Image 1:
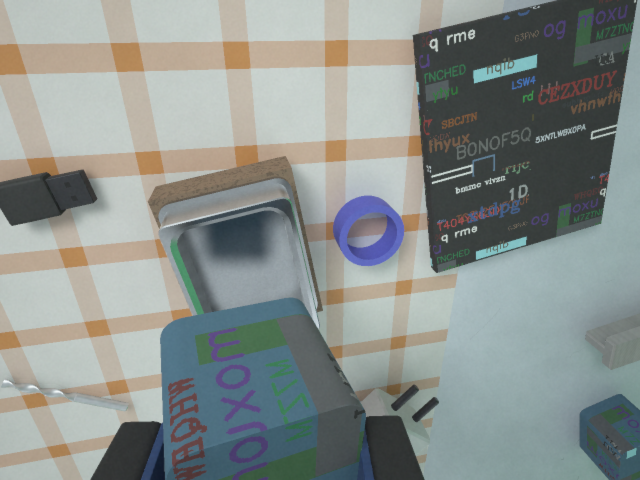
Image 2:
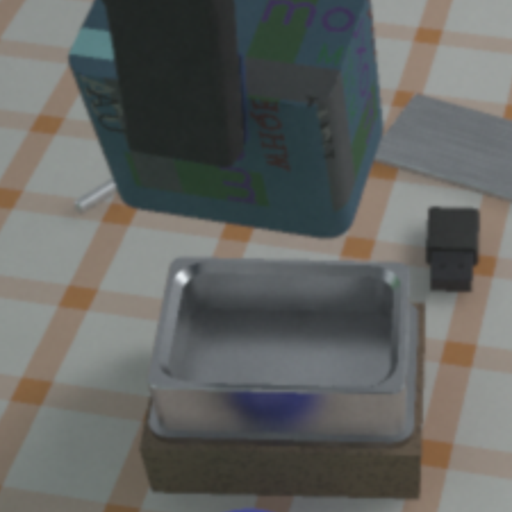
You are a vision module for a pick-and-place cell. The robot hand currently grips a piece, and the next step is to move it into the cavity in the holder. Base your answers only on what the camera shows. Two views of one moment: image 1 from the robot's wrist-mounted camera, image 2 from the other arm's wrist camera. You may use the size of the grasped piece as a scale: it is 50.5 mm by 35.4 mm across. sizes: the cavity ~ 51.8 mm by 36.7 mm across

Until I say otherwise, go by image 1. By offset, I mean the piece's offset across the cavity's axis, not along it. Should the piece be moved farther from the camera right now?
No

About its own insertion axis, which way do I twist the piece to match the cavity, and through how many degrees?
Counterclockwise, through 12 degrees.

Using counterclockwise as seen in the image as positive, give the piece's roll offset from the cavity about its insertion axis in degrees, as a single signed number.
-12

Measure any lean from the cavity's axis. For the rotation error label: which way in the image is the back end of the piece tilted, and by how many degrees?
Right, 9°

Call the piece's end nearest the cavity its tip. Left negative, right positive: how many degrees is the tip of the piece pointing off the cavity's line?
-9°

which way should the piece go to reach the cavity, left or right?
right
